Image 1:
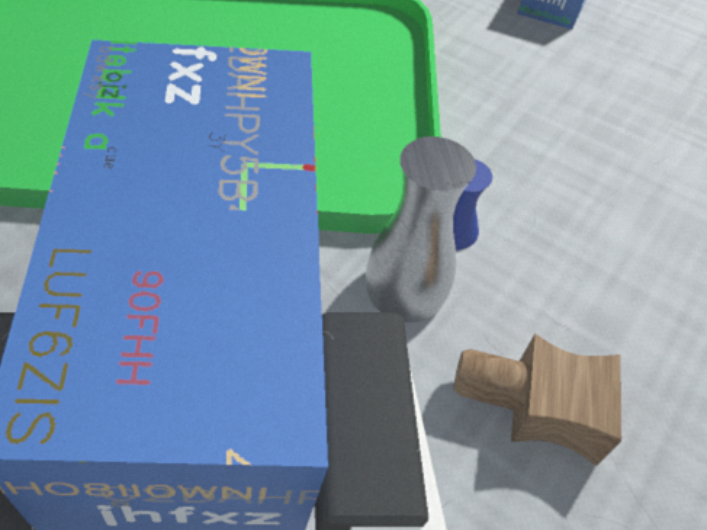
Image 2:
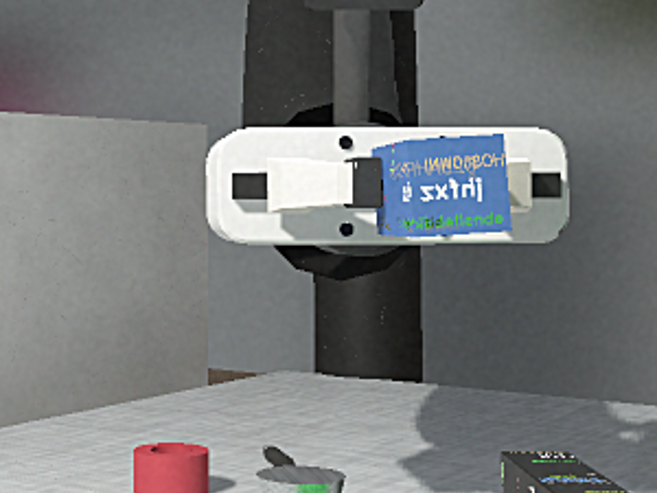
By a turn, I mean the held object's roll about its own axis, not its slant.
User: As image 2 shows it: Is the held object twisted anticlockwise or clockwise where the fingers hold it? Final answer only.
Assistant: Anticlockwise
